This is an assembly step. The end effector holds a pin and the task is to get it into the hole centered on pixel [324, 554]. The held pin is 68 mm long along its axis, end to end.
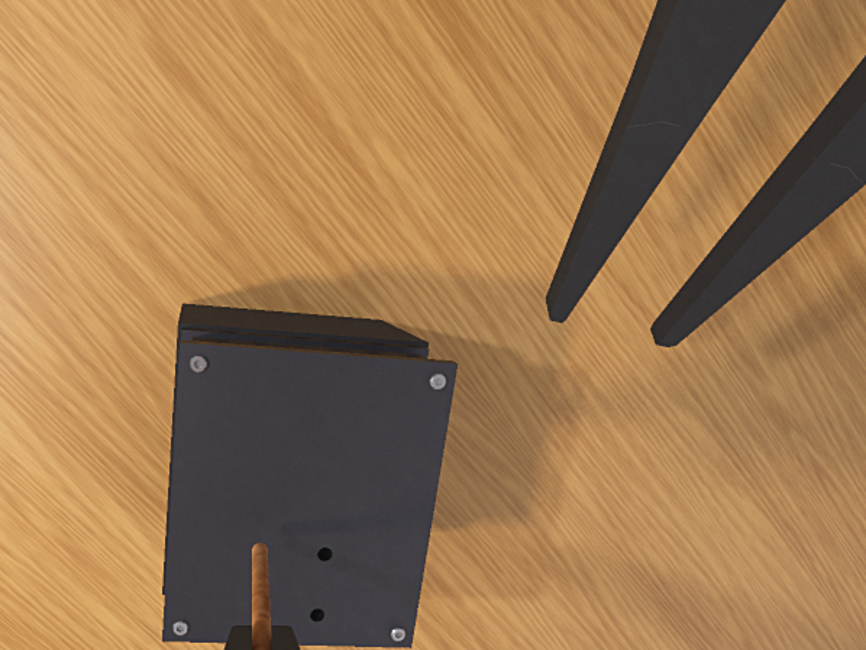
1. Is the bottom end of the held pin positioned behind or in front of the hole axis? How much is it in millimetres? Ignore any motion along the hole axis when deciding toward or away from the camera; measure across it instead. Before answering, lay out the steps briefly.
Tip at (259, 549), hole at (324, 554)
Gap along the axis ≈ 11.2 mm
Pushed straight in, it lands at (256, 533)
Its miss has a component of 39.7 px toward the viewer
Scale that way ≈ 2.97 px/mm
Offset = 39.7 / 2.97 = 13.4 mm
=> In front, 13.4 mm
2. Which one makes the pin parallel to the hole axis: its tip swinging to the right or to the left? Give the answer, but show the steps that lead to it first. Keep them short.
Tip at (259, 549)
30 mm back along its center line: (260, 606)
If it were straight, that would be at (270, 602)
The difference has a component of 10.1 px to the left
At about 4.05 px/mm, that's 10.1 / 4.05 = 2.5 mm
Its back end leans asin(2.5 / 30) = 5° that way, so its tip points to the right
=> Left
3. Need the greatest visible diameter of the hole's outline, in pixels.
15 px
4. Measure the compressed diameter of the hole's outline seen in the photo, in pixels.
14 px
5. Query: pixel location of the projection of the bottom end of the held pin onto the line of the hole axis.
(331, 571)
